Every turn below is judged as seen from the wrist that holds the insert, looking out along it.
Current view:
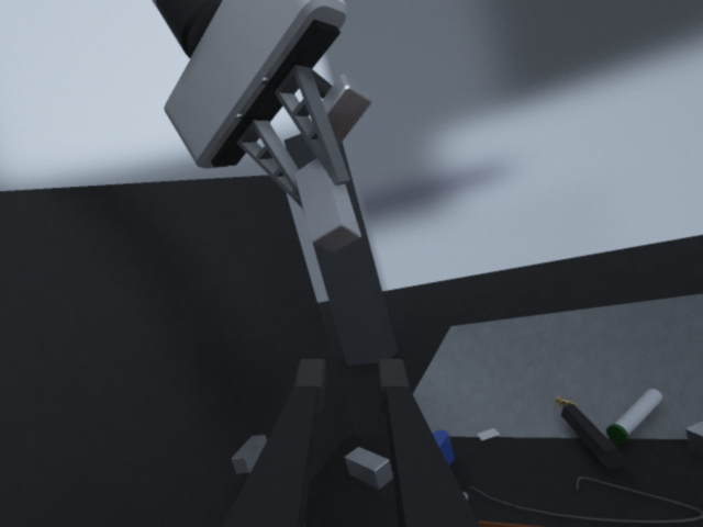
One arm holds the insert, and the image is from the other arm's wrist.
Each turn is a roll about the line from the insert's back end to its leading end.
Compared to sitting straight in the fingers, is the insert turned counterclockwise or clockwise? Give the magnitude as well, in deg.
16° counterclockwise
